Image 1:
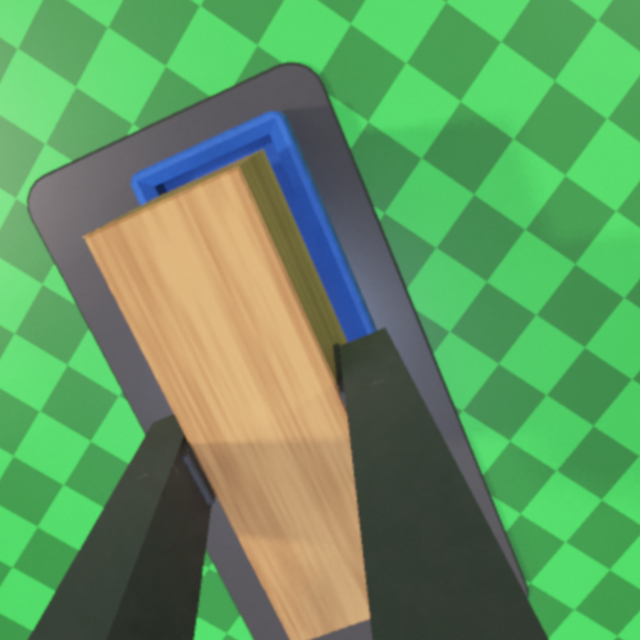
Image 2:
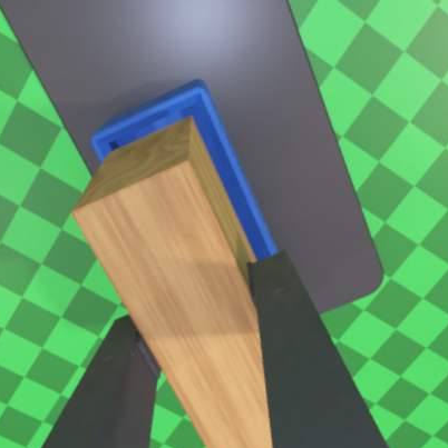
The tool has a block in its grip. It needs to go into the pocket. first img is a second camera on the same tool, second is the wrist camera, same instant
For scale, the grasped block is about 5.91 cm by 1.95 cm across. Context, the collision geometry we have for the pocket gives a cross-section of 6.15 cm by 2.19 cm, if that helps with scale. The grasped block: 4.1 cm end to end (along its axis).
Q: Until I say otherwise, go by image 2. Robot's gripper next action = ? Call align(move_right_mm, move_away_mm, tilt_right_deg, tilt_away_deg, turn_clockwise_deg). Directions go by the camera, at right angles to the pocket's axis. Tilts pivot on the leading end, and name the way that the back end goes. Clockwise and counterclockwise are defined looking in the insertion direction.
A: align(0.2, 0.5, 0, 0, 0)
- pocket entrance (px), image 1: (283, 323)
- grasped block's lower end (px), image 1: (283, 336)
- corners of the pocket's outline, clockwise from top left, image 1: (152, 187), (268, 134), (404, 447), (296, 488)
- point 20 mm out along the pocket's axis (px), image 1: (278, 356)
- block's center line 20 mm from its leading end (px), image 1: (277, 373)
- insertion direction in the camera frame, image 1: [0.02, -0.29, 0.96]
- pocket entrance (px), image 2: (207, 241)
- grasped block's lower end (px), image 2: (206, 250)
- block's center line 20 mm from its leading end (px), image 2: (208, 288)
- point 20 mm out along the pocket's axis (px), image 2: (208, 276)
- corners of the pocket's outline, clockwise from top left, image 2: (107, 145), (195, 104), (293, 325), (216, 355)
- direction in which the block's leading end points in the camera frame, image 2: [-0.03, -0.40, 0.91]
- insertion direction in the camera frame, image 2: [-0.03, -0.40, 0.91]
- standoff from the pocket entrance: 7 mm
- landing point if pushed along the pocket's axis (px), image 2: (206, 240)
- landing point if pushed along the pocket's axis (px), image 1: (284, 325)
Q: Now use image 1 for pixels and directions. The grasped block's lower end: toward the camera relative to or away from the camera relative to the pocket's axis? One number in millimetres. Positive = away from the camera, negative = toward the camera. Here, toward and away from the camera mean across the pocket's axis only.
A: 0
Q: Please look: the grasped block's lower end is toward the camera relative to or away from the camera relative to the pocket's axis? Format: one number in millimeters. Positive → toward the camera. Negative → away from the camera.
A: 0
